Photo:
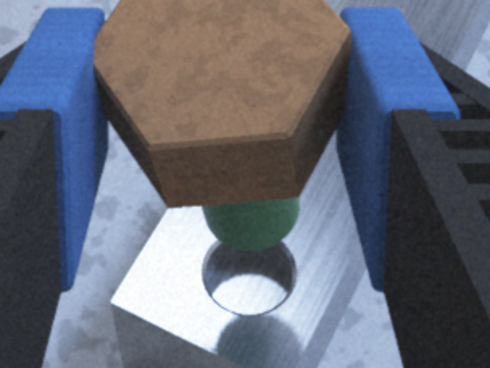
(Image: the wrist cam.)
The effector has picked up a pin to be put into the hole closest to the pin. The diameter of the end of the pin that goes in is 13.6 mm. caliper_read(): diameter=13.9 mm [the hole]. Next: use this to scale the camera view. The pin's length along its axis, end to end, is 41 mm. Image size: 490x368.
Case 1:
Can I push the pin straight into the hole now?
Not yet. Tilt the pin's back end 6.9° right and 2.3° away from the camera, pivoting on its leading end. Move the pin 2.4 mm away from the camera. Then slide it straight in.
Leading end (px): x=251, y=206
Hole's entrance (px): x=248, y=271
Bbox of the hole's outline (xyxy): [205, 232, 292, 312]
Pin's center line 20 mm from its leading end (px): x=235, y=134
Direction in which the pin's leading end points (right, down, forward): [0.12, 0.53, 0.84]
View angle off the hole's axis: 26.0°
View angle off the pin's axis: 27.7°
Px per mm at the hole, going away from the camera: 5.7
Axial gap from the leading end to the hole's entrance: 25.3 mm
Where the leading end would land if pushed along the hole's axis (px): x=248, y=285
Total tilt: 7.3°
